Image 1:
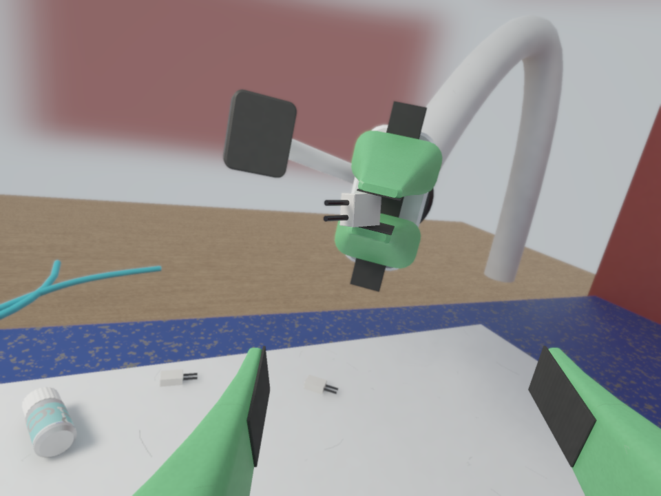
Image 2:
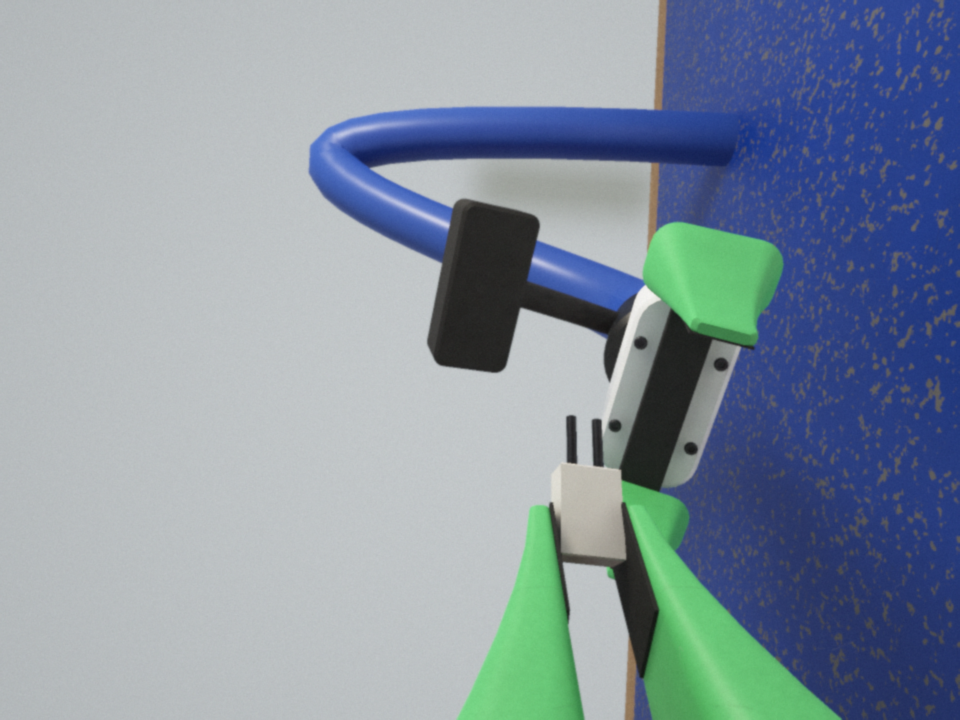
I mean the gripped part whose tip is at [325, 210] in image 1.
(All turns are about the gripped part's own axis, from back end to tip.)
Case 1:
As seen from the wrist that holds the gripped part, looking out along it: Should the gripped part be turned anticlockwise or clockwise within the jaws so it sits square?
Anticlockwise
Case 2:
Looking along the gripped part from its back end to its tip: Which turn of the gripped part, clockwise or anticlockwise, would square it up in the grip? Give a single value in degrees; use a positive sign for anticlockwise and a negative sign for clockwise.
+9
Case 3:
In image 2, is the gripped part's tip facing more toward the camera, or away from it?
Away
